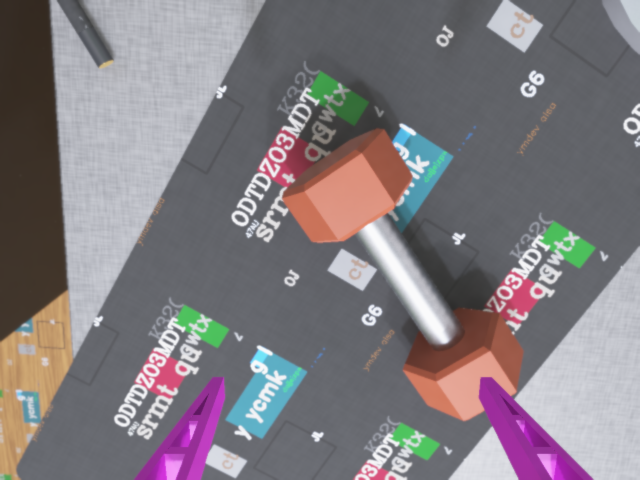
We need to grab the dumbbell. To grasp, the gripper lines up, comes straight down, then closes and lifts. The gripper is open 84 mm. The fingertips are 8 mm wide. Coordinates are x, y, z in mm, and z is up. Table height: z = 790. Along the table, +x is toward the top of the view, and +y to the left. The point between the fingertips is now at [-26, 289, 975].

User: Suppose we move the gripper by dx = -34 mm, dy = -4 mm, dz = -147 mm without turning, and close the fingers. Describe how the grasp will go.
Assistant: A finger hits the dumbbell on the way in.

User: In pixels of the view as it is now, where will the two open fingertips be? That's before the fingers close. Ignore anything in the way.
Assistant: [275, 305] and [411, 305]

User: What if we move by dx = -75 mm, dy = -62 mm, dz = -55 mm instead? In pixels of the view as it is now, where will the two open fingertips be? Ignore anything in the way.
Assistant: [385, 464] and [563, 464]

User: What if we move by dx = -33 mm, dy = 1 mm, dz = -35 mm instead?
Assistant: [240, 410] and [444, 410]
